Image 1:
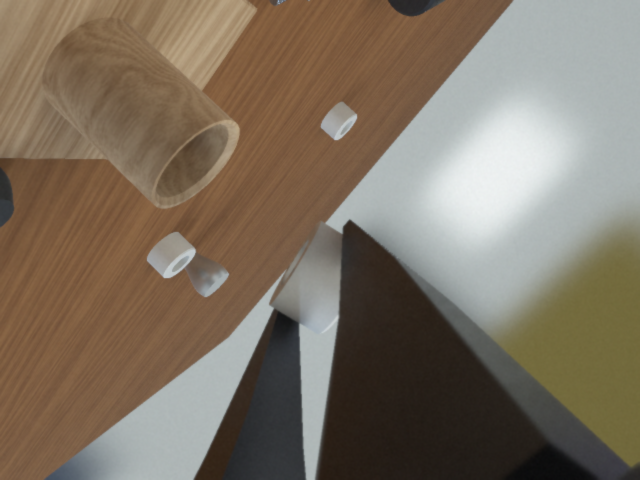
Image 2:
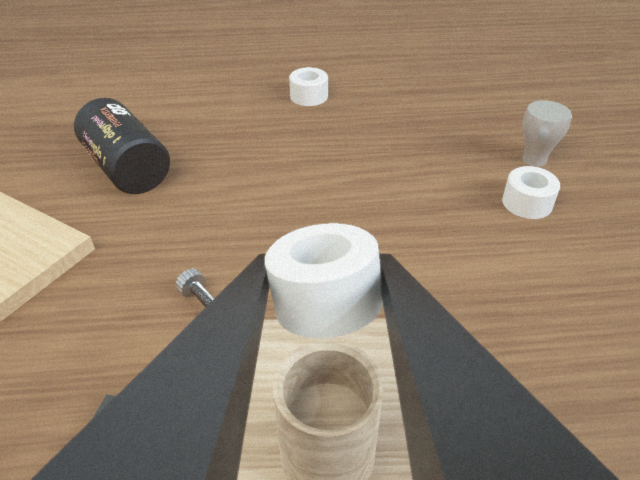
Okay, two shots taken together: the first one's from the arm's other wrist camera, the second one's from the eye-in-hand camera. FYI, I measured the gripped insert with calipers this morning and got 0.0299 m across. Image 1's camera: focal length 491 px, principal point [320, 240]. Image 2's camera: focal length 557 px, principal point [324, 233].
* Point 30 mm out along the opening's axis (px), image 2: [328, 328]
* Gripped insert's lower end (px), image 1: [294, 262]
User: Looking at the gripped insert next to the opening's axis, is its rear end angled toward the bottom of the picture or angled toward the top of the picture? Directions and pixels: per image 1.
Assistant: Up
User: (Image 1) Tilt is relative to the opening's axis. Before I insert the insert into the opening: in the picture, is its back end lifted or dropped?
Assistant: Lifted
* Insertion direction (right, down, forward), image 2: [0.00, 0.74, 0.67]
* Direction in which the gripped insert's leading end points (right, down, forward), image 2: [0.13, 0.88, 0.46]
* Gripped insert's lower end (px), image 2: [329, 304]
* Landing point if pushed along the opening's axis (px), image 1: [193, 165]
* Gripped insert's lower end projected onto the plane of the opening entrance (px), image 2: [328, 391]
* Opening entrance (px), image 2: [328, 384]
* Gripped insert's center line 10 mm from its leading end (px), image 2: [324, 273]
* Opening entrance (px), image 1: [197, 165]
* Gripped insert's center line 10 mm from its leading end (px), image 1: [322, 279]
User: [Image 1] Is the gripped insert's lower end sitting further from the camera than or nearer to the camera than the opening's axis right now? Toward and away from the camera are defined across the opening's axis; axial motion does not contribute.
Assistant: Nearer
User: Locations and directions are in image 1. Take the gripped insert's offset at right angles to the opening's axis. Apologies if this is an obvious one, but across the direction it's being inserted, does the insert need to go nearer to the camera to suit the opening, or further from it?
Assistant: further
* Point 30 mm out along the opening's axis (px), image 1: [265, 229]
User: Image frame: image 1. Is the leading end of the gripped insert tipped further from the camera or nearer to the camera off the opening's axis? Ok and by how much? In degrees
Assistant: 11° nearer
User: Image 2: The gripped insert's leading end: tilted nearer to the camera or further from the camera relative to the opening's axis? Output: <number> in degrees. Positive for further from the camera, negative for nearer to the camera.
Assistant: -15
